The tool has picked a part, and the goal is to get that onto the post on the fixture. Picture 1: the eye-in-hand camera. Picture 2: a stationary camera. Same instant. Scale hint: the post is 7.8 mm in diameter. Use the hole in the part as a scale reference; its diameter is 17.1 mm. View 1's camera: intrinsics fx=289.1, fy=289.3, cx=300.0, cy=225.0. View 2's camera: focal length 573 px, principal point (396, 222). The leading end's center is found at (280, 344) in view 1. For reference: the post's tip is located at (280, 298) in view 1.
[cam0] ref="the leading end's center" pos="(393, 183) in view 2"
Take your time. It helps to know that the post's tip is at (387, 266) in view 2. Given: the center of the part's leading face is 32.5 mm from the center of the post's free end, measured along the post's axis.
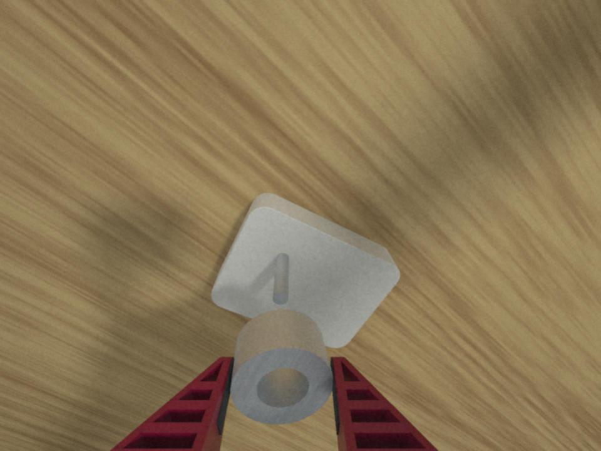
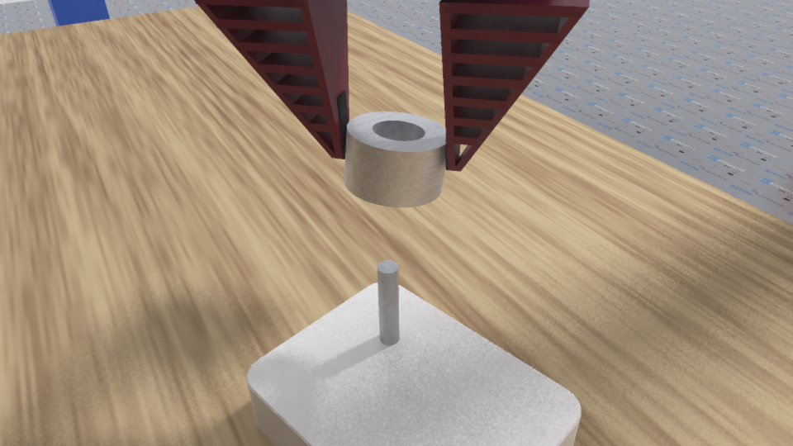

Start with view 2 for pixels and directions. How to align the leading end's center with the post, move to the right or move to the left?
left

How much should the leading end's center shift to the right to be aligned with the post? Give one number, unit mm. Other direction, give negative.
-2.5

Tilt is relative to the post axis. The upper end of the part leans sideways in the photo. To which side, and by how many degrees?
Right, 6°

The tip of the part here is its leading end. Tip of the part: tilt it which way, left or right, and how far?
6° to the right

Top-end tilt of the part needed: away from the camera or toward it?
The top end needs tilting 4° toward the camera.

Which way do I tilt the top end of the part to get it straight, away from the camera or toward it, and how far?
Toward the camera, 4 degrees

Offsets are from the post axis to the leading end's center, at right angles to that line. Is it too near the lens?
No

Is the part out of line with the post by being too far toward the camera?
No

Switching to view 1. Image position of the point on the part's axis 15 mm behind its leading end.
(282, 377)

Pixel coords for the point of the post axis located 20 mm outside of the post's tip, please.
(278, 329)

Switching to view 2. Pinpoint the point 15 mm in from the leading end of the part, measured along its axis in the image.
(397, 142)

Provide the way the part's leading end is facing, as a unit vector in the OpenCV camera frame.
[-0.10, 0.85, 0.51]

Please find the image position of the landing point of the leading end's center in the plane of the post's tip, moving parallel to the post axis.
(394, 259)

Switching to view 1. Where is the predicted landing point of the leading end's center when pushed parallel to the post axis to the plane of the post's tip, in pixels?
(282, 290)

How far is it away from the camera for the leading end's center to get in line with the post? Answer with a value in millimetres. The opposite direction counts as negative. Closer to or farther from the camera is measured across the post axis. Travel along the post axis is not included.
4.8
